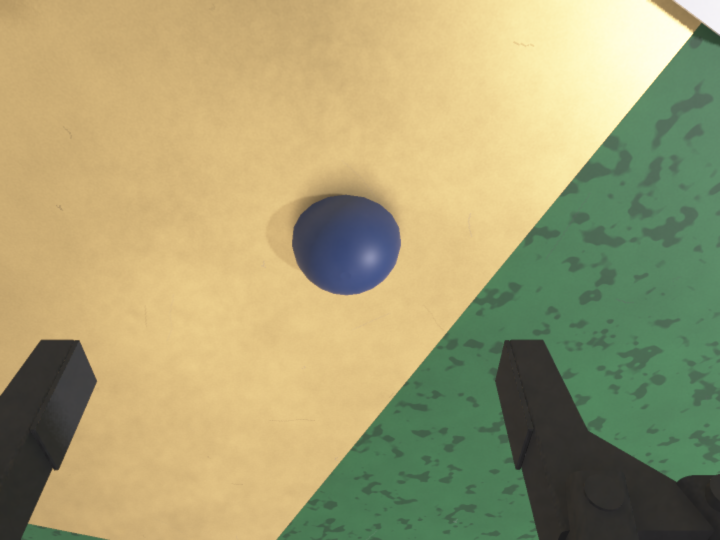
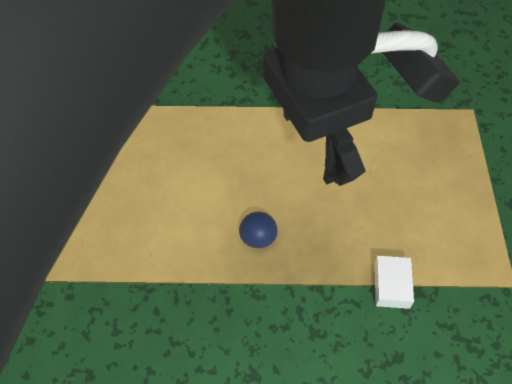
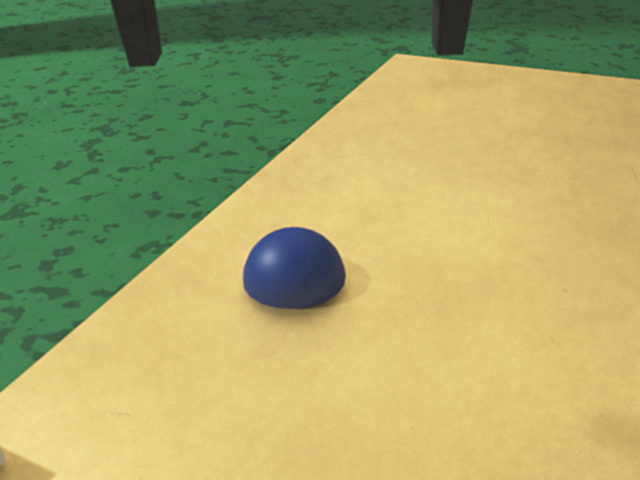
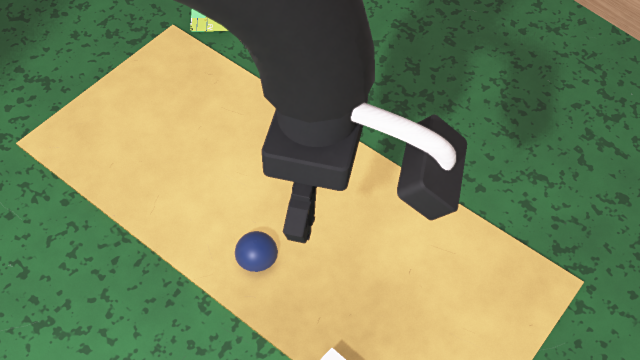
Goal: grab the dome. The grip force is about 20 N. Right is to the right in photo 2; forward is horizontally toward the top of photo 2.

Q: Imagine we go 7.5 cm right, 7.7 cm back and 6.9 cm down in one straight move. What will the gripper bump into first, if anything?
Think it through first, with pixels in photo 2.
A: Path of the gripper's tip: (309, 147) to (392, 264)
Height above the table: 10.0 cm to 3.1 cm
Nothing is in the way.
Answer: Nothing
